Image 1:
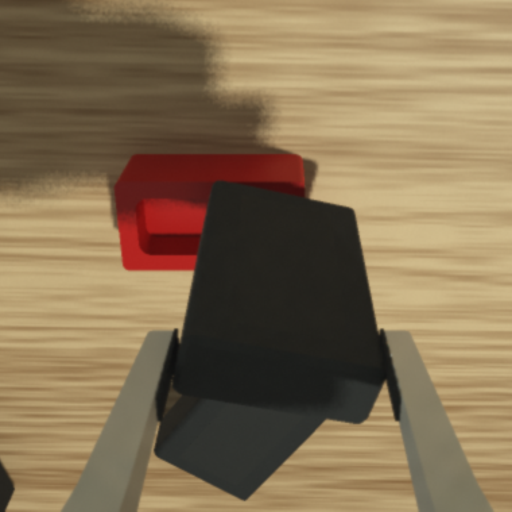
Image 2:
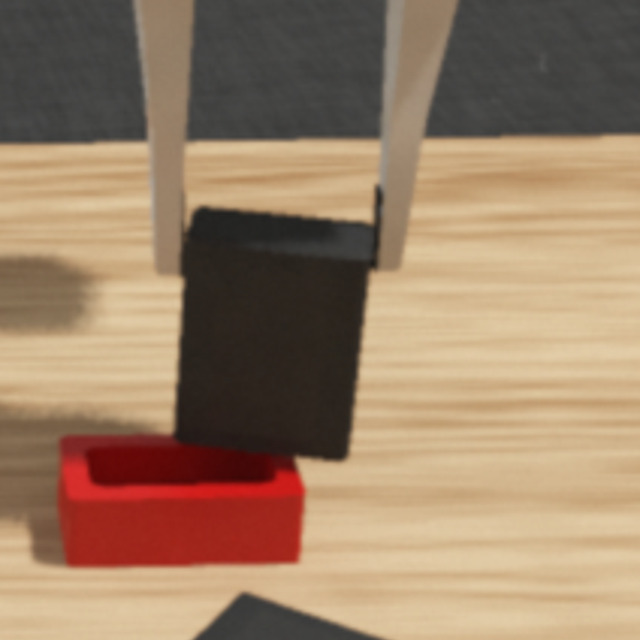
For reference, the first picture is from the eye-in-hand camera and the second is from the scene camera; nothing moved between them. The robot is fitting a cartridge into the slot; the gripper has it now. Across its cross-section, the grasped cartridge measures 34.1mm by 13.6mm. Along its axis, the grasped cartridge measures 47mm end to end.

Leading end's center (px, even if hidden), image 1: (279, 214)
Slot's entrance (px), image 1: (211, 227)
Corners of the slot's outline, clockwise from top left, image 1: (134, 198), (285, 198), (285, 255), (139, 255)
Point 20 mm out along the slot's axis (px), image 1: (200, 278)
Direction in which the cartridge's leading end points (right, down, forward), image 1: [0.00, -0.43, 0.90]
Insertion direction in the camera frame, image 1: [0.00, -0.34, 0.94]
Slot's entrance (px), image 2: (179, 464)
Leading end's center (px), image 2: (262, 436)
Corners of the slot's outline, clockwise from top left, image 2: (83, 446), (267, 442), (279, 483), (90, 487)
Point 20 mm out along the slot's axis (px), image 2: (184, 374)
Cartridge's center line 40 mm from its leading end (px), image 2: (277, 261)
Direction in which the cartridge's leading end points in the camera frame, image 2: [0.03, 0.83, 0.56]
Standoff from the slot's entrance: 2.9 mm
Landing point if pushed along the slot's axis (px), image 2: (261, 449)
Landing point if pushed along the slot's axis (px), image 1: (279, 208)

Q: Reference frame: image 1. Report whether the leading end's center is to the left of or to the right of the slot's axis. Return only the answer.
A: Right

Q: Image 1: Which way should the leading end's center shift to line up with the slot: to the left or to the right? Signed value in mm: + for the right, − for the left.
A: -15.9

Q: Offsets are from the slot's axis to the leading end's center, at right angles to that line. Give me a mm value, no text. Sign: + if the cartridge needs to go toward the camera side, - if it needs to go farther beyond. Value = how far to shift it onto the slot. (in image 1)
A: -7.2

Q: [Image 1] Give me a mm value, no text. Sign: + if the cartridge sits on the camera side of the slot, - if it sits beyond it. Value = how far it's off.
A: 7.2

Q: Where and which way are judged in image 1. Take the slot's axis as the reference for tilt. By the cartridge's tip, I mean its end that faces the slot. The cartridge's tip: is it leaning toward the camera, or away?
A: toward

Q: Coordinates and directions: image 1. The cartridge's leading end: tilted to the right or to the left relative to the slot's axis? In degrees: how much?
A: Left, 1 degree

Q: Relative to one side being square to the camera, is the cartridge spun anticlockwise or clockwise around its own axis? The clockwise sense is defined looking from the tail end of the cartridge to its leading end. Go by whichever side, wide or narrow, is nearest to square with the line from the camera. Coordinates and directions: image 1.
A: Clockwise

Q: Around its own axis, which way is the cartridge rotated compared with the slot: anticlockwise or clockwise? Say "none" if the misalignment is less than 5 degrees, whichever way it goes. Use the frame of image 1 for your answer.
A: Clockwise

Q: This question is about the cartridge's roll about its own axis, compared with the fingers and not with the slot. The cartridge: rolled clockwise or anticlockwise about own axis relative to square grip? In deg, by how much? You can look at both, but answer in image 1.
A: Clockwise, 14 degrees
